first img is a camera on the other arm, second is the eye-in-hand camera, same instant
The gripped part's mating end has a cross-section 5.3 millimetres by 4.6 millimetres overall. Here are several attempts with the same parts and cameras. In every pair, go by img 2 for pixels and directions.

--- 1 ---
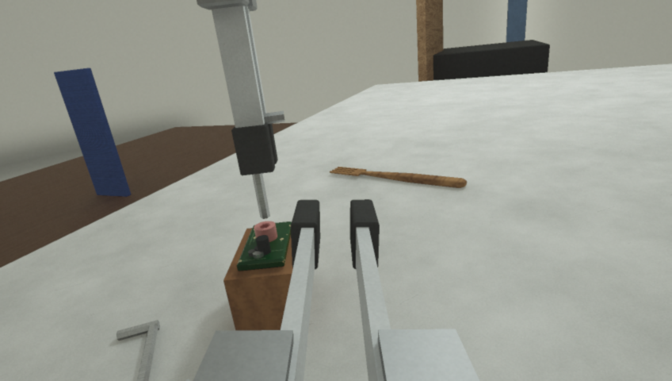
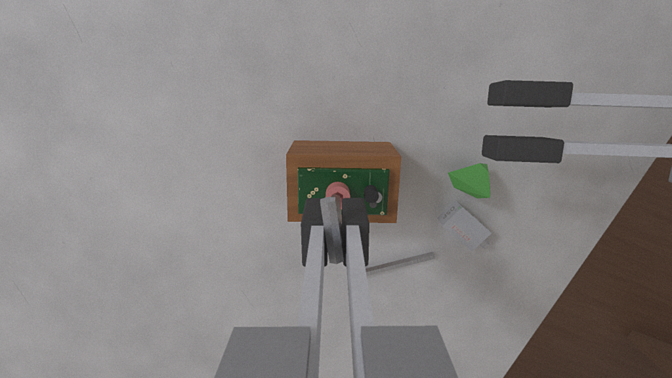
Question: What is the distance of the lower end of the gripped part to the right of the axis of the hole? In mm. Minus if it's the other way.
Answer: -1
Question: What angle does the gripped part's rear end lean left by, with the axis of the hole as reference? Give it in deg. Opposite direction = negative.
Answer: 0
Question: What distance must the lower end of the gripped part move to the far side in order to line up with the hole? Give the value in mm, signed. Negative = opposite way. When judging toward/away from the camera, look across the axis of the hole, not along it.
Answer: 1
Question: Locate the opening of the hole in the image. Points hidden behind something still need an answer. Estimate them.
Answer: (337, 198)
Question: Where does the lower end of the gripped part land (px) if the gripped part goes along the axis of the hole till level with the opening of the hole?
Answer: (335, 196)
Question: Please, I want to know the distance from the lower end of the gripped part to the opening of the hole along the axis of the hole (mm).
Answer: 4 mm

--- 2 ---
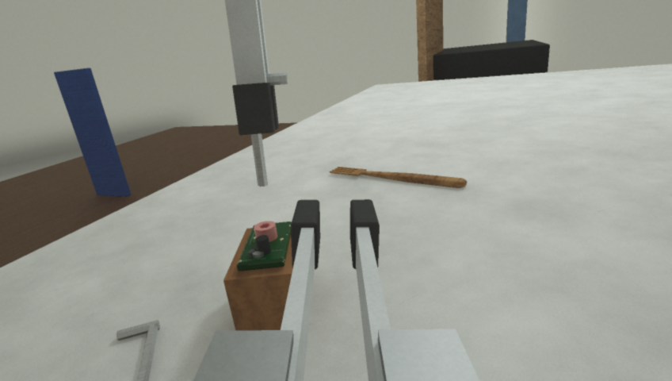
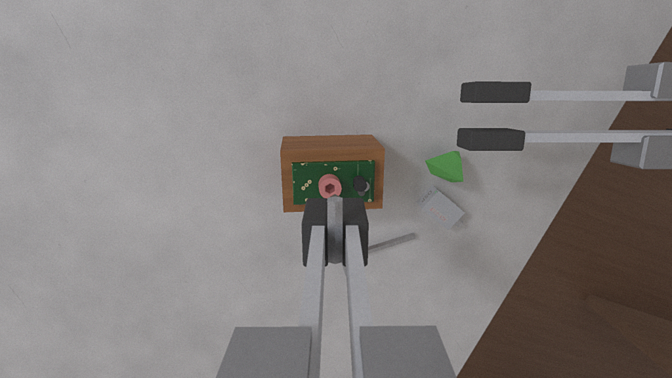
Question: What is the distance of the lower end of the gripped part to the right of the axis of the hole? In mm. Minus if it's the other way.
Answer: 1
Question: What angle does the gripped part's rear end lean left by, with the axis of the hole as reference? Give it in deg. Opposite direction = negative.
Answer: 5
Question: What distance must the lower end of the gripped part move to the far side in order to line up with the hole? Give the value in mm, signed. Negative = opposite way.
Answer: 3
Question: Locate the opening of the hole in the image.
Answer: (330, 189)
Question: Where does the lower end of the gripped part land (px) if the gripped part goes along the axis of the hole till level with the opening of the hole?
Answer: (330, 183)
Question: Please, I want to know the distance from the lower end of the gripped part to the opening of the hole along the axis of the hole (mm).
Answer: 23 mm

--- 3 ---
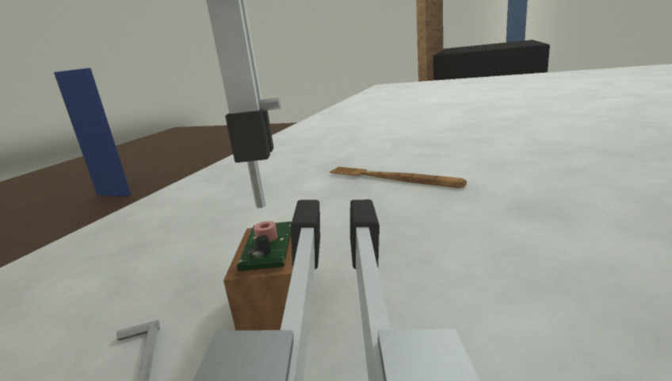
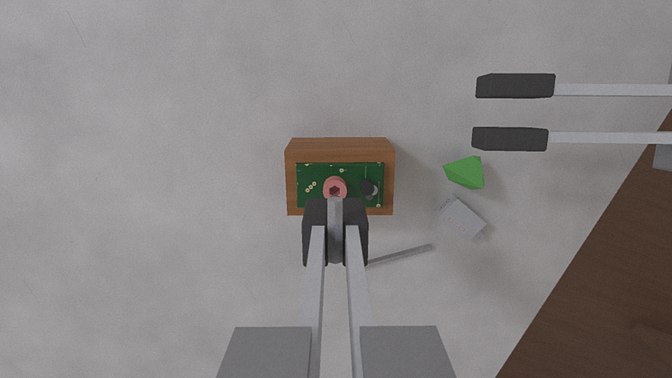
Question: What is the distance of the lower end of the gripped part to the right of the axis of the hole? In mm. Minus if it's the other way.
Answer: 0
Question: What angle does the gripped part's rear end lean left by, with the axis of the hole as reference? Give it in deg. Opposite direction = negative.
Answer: 0
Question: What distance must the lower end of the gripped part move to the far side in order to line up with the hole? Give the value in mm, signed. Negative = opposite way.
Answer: 0
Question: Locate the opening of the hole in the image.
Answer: (334, 191)
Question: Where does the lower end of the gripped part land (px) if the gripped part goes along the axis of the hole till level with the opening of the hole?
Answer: (334, 191)
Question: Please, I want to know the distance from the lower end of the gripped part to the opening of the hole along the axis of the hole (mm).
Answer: 11 mm
